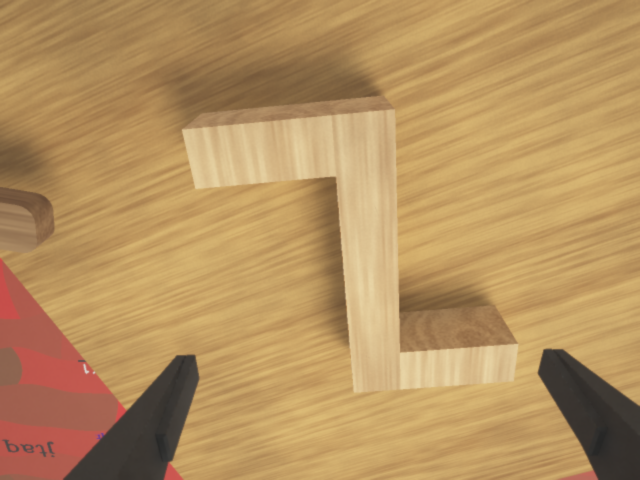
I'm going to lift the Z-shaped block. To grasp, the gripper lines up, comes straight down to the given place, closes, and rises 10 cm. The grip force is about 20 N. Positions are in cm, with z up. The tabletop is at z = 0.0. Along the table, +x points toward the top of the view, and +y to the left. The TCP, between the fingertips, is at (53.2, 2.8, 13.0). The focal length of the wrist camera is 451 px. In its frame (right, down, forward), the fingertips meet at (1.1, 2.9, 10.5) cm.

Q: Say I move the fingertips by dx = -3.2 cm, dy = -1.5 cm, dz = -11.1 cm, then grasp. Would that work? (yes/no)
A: yes

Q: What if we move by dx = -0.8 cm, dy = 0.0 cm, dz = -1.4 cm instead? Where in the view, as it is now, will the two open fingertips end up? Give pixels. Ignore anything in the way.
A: (214, 351) and (510, 346)
